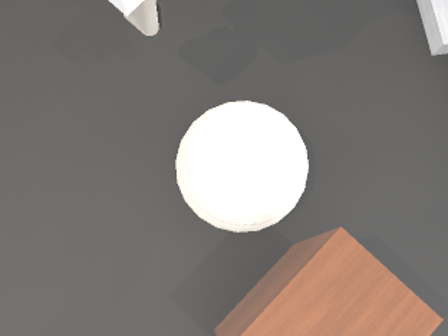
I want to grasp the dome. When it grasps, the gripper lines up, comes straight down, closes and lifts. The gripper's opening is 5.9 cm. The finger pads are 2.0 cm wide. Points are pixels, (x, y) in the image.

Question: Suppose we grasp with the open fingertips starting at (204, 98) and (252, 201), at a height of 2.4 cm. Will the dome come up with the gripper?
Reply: No
